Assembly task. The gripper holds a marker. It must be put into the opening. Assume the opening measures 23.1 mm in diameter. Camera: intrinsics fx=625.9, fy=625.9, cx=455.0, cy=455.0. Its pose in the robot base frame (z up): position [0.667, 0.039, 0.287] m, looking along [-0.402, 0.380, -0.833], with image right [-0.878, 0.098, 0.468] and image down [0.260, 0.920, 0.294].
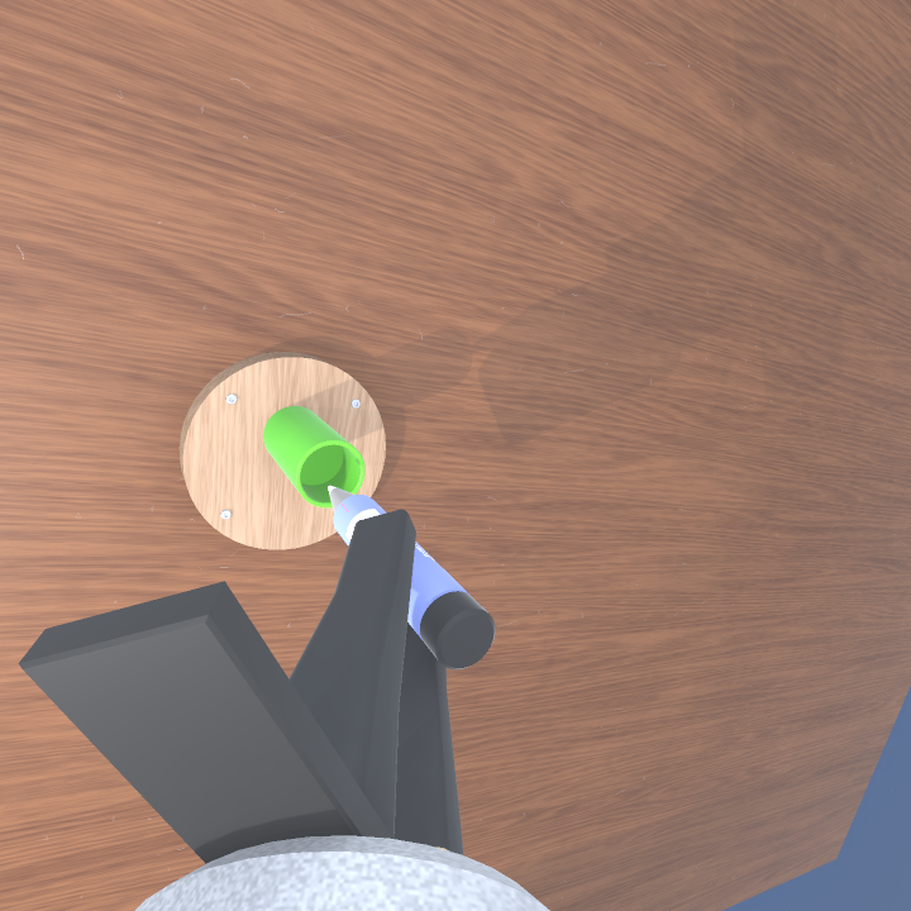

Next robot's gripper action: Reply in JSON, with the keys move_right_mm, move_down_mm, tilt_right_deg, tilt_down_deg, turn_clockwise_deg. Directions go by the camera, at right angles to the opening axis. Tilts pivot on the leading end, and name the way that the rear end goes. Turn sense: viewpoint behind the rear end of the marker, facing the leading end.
{"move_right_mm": 3.5, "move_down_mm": -1.1, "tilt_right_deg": 0, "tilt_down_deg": 0, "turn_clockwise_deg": 0}
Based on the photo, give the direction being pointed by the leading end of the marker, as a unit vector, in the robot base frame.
[0.00, 0.00, -1.00]
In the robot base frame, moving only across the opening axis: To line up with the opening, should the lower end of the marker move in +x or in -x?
-x
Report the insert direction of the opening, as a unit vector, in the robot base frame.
[0.00, 0.00, -1.00]
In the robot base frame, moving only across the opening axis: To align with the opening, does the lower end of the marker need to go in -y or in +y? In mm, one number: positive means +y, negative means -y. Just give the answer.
-0.7
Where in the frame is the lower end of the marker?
(330, 487)
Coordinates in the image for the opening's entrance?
(331, 474)
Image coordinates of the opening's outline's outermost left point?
(301, 480)
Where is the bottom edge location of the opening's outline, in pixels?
(333, 503)
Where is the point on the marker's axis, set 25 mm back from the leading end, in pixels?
(352, 513)
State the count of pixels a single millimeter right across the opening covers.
2.6
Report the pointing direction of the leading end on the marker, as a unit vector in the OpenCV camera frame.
[-0.47, -0.29, 0.83]
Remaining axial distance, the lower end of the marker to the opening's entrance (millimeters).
8.9 mm
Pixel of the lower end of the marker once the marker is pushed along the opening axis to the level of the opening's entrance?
(322, 479)
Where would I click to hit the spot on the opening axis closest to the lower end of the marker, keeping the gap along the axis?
(339, 482)
